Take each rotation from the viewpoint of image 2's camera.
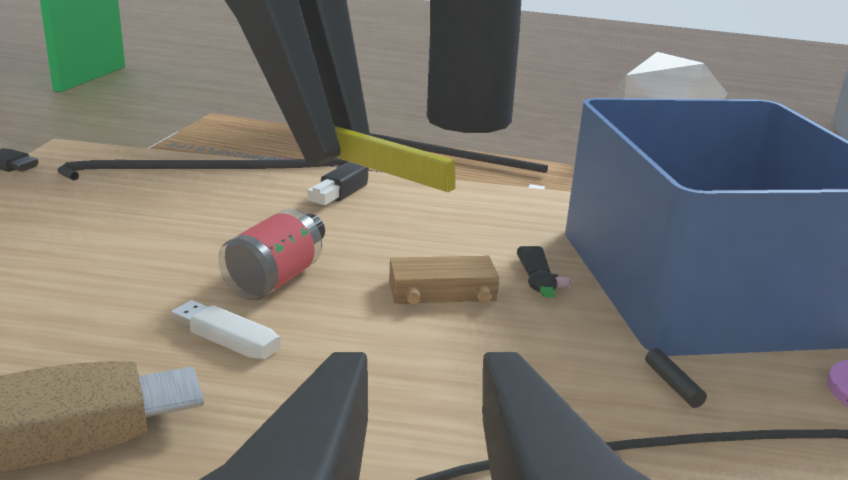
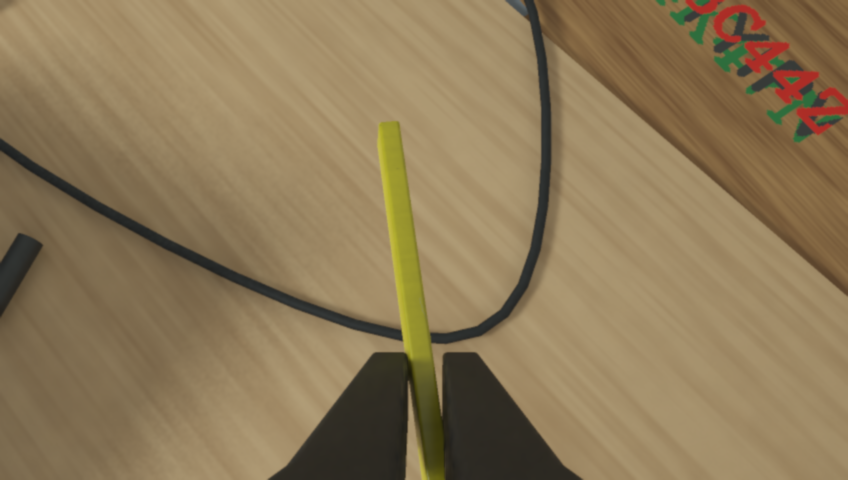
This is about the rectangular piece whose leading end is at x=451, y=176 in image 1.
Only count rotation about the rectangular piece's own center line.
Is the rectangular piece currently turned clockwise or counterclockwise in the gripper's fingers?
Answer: Clockwise
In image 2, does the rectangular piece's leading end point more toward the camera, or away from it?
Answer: Away
